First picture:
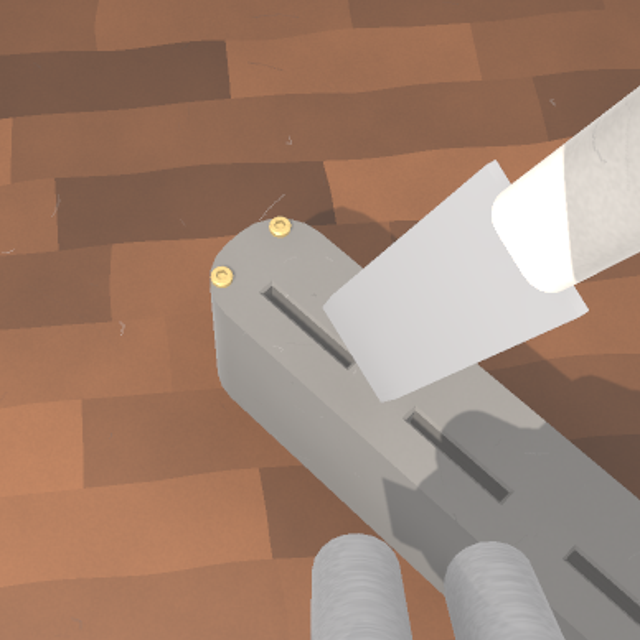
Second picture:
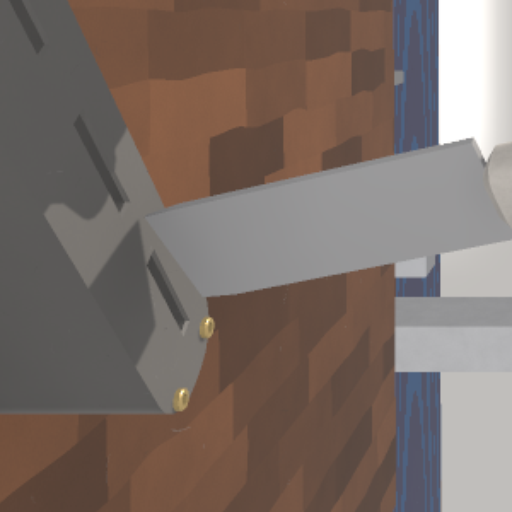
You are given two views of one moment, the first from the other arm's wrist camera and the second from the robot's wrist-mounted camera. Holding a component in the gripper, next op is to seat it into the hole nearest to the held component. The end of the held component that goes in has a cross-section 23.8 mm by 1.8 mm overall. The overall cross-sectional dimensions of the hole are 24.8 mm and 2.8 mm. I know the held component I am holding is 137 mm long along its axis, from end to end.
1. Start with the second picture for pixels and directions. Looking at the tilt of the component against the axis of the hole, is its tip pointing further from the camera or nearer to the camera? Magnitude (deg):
further, 17°

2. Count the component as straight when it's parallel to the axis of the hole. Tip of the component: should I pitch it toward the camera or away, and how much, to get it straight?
Toward, 17°

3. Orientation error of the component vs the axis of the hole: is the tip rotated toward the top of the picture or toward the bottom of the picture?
down

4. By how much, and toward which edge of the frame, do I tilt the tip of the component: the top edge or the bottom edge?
10° toward the top edge

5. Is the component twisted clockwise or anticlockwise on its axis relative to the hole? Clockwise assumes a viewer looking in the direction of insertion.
clockwise

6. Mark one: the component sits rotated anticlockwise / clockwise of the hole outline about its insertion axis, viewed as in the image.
clockwise

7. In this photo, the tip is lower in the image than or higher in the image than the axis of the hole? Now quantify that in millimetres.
higher, 7.6 mm

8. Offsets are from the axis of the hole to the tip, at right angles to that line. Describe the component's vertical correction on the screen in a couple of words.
Move it down

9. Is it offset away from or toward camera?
Toward
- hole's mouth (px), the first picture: (309, 324)
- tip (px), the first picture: (353, 353)
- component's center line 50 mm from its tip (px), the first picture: (463, 284)
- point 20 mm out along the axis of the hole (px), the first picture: (314, 276)
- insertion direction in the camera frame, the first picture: [0.01, 0.37, 0.93]
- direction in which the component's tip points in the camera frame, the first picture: [-0.24, 0.16, 0.96]
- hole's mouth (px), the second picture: (169, 294)
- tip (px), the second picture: (175, 256)
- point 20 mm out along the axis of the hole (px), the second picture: (263, 294)
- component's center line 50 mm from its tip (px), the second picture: (392, 211)
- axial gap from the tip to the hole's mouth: 4.8 mm
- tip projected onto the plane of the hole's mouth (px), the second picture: (151, 256)
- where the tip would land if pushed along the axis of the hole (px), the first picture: (351, 363)

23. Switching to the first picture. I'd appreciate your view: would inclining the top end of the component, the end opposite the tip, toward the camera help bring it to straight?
No
